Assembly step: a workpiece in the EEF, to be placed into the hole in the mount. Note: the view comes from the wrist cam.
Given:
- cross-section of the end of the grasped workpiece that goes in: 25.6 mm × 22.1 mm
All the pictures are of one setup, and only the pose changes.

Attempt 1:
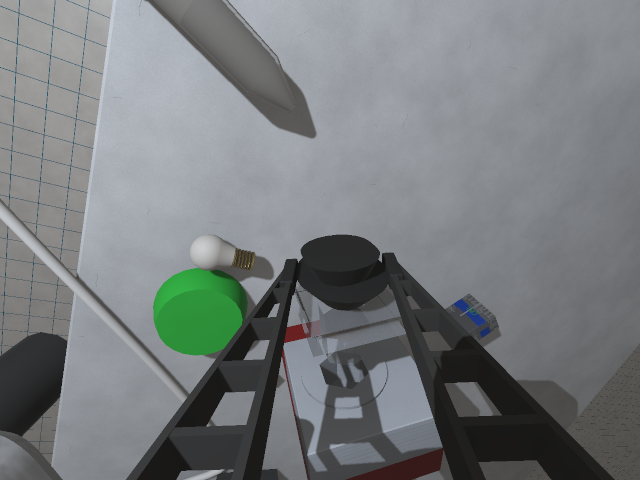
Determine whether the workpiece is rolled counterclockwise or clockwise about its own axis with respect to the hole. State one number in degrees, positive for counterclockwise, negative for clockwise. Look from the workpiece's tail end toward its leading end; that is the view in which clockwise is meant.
0

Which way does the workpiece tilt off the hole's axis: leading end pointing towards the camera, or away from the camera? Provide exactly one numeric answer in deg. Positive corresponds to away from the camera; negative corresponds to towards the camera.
-4
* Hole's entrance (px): (343, 368)
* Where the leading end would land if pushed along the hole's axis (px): (346, 381)
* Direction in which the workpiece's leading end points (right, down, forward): [0.08, 0.92, 0.37]
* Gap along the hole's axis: 23.8 mm

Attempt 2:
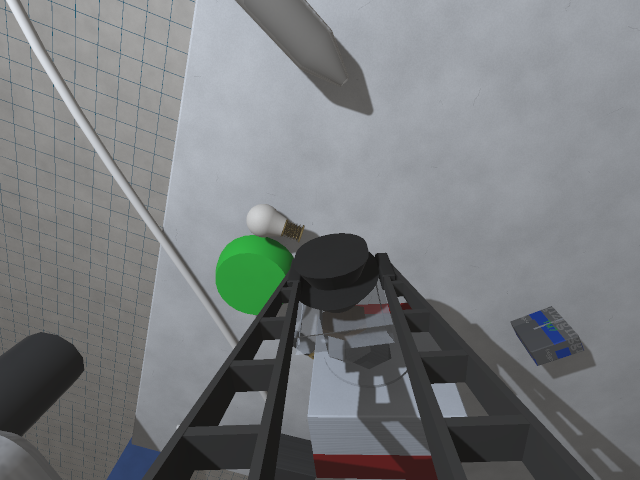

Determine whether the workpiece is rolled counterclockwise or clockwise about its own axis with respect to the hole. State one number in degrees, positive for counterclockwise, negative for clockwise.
3
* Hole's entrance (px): (367, 349)
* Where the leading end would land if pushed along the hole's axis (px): (350, 361)
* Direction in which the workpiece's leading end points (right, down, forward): [0.19, 0.88, 0.43]
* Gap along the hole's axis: 11.5 mm

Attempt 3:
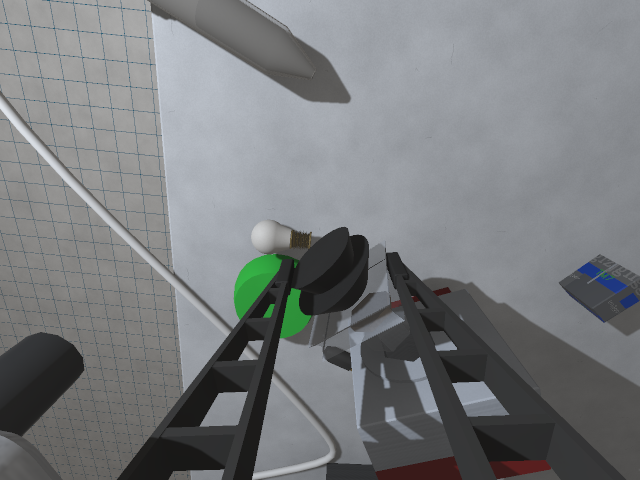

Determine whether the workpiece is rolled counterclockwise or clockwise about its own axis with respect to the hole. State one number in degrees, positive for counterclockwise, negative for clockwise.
-9
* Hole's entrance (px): (406, 341)
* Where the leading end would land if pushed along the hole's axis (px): (394, 343)
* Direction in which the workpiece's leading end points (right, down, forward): [0.65, 0.71, 0.28]
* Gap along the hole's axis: 6.8 mm

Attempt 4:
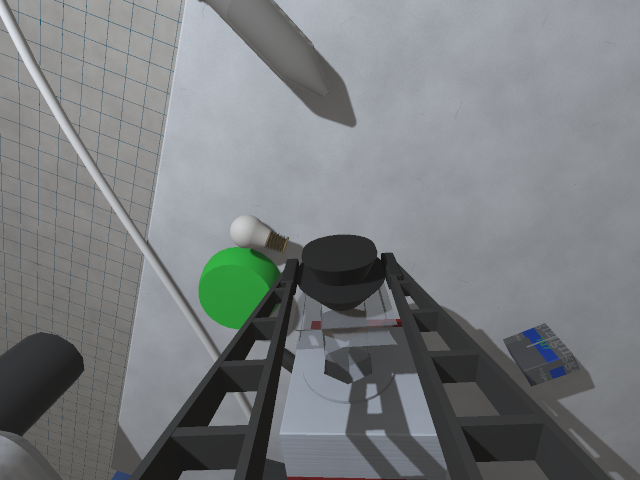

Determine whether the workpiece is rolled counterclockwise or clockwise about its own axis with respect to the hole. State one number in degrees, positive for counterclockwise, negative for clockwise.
3

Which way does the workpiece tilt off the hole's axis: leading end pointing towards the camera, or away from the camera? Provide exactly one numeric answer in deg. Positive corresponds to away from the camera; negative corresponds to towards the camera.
-1
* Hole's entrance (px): (347, 363)
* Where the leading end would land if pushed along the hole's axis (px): (347, 368)
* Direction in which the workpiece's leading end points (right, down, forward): [0.09, 0.93, 0.36]
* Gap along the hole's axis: 12.0 mm

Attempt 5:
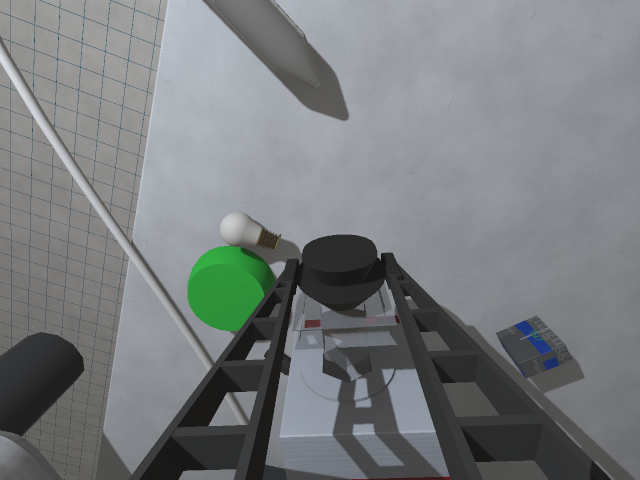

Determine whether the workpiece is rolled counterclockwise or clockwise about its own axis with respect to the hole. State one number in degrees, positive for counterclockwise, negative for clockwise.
0

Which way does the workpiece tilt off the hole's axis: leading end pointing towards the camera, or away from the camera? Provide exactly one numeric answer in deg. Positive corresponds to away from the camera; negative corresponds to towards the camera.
0
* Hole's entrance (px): (346, 361)
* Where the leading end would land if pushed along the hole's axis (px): (346, 361)
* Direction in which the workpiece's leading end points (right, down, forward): [0.08, 0.92, 0.37]
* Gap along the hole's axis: 7.5 mm

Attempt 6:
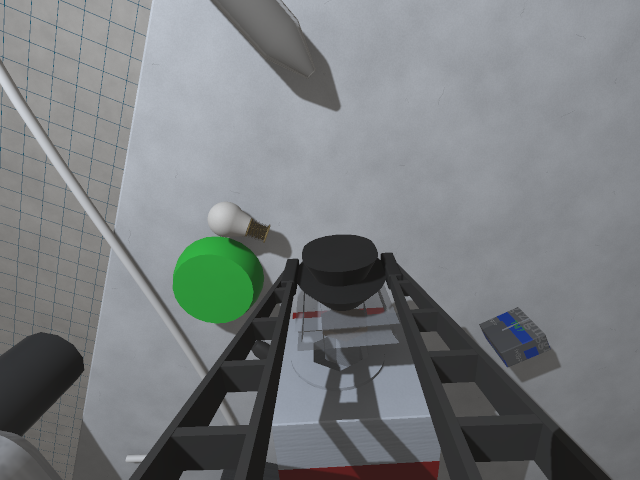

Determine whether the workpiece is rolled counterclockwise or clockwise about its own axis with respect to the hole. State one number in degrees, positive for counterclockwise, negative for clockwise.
0

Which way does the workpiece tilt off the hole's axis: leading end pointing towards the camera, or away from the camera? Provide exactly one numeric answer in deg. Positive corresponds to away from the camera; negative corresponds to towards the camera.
-1
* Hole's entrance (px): (337, 350)
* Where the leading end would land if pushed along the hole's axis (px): (345, 353)
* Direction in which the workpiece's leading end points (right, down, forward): [0.08, 0.92, 0.37]
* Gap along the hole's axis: 2.1 mm

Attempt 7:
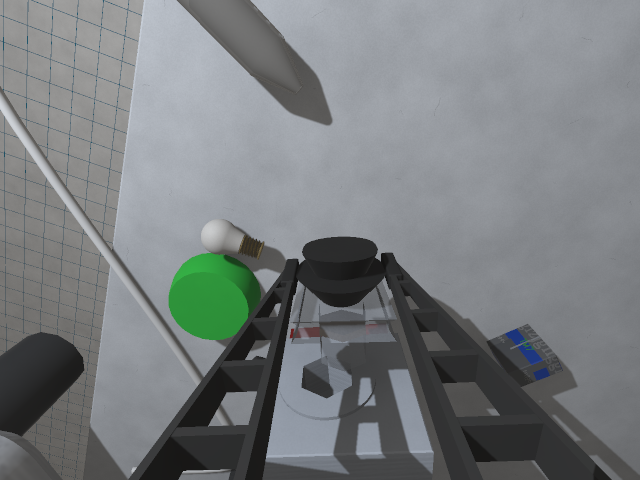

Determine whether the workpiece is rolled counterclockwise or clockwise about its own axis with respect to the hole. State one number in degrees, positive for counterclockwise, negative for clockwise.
0

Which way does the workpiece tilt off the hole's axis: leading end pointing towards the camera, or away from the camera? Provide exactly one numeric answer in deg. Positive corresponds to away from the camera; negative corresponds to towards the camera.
-7
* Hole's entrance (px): (326, 375)
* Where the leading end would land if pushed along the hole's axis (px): (344, 372)
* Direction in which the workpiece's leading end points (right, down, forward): [0.05, 0.97, 0.25]
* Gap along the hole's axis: 10.5 mm

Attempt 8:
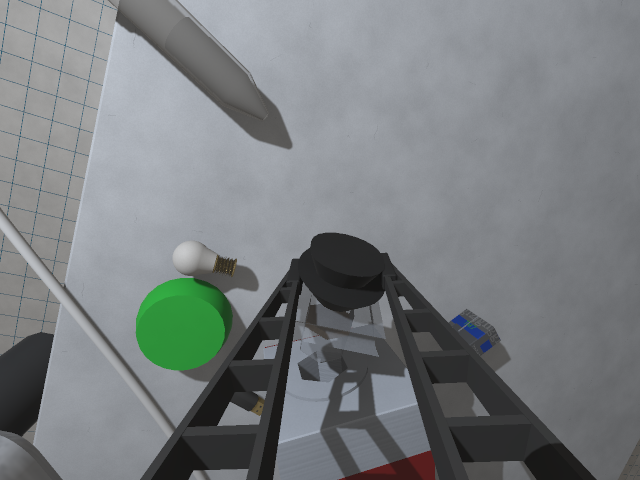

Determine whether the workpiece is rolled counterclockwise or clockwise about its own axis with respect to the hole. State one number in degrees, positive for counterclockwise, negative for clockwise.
-15

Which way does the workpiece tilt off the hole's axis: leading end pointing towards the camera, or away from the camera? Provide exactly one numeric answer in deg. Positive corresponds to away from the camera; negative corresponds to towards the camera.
11
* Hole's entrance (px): (322, 365)
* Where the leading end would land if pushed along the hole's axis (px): (323, 369)
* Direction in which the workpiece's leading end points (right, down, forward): [-0.21, 0.89, 0.41]
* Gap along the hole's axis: 14.3 mm
